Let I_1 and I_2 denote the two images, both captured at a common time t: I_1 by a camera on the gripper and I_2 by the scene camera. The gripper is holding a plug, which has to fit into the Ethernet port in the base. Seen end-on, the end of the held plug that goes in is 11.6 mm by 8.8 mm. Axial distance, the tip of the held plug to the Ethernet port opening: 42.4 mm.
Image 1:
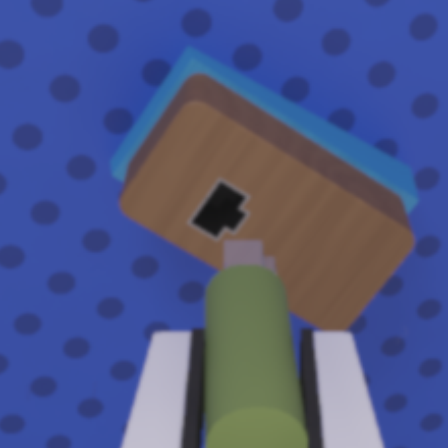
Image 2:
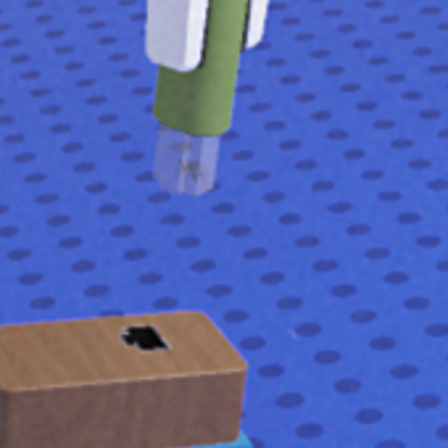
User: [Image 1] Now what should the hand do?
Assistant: Tilt the plug's rear end 2.6° away from the camera, pivoting on its tip. Turn it 33.9° clockwise, as seen from its rear end. Move the plug 4.9 mm left and 8.7 mm away from the camera. Then guide it straight in.
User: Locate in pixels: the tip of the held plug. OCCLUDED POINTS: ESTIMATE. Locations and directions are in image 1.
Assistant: (242, 269)
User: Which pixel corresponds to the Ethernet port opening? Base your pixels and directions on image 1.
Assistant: (218, 209)
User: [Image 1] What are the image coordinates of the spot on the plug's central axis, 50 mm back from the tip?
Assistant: (254, 433)
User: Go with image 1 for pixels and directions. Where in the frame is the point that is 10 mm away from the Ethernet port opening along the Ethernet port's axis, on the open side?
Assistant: (217, 230)
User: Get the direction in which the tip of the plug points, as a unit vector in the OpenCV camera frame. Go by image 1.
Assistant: [-0.04, -0.35, 0.94]
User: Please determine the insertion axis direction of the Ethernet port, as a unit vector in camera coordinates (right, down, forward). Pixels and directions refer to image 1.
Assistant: [-0.01, -0.39, 0.92]
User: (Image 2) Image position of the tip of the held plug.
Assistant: (182, 184)
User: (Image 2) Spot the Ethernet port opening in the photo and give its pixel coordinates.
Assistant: (146, 338)
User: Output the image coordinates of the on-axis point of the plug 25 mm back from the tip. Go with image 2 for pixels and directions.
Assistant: (196, 79)
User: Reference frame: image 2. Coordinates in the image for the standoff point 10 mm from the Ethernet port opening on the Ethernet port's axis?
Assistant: (150, 298)
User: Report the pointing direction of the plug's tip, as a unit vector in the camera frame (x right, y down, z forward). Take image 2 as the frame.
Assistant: [-0.14, 0.91, 0.39]
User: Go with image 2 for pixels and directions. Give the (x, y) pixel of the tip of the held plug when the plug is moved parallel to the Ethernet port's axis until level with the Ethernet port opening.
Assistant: (163, 357)
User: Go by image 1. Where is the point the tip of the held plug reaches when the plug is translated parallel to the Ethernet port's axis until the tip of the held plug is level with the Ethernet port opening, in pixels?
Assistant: (242, 172)
